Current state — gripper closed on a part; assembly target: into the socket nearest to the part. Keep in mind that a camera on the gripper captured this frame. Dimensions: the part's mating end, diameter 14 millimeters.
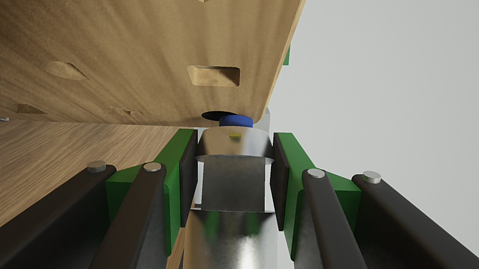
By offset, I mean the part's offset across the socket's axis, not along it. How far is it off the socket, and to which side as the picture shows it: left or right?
6.5 mm to the right
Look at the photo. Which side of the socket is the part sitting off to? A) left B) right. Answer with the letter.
B
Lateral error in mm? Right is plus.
6.5 mm
